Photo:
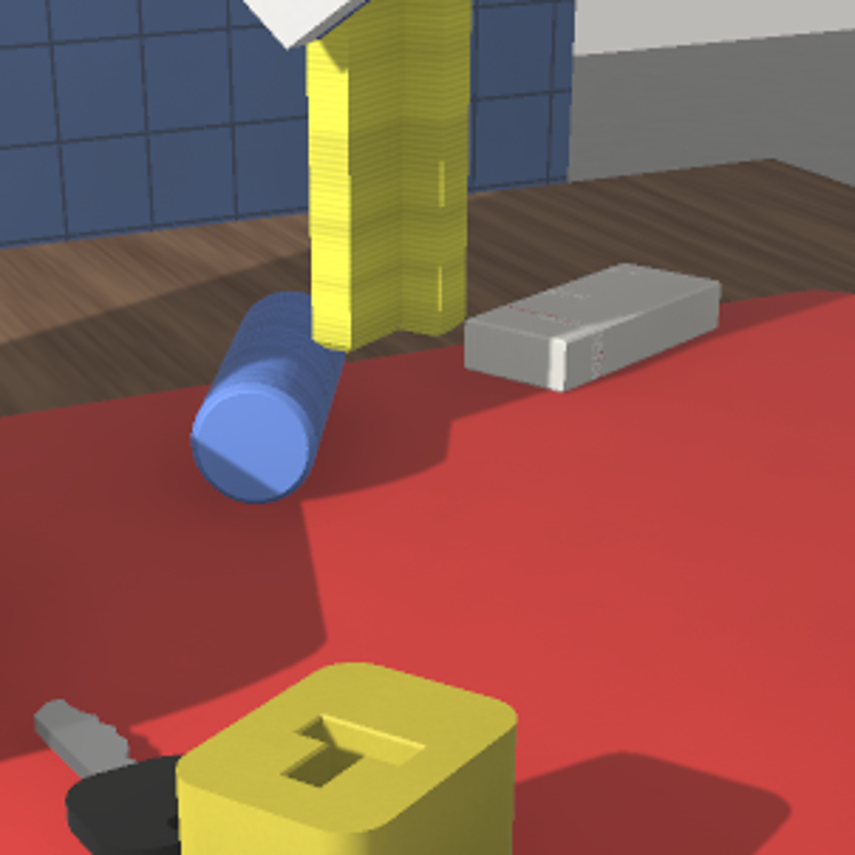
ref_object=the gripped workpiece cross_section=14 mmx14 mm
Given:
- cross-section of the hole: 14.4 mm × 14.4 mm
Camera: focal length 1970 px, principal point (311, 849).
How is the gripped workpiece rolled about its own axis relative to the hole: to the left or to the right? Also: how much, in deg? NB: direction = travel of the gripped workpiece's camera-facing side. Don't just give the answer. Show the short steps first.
Across its lower end, its midline runs from (322, 326) to (420, 344)
Matched to the hole, that would run from (322, 326) to (420, 344)
So it's rolled about 0°
So: 0°

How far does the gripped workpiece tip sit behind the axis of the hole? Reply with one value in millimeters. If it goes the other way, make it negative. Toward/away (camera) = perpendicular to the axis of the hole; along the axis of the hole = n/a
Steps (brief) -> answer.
Lower end at (370, 335), hole at (337, 754)
Gap along the axis ≈ 50.0 mm
Pushed straight in, it lands at (372, 763)
Its miss has a component of 8.6 px toward the viewer
Scale that way ≈ 4.11 px/mm
Offset = 8.6 / 4.11 = 2.1 mm
So: -2.1
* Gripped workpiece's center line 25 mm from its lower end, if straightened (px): (369, 77)
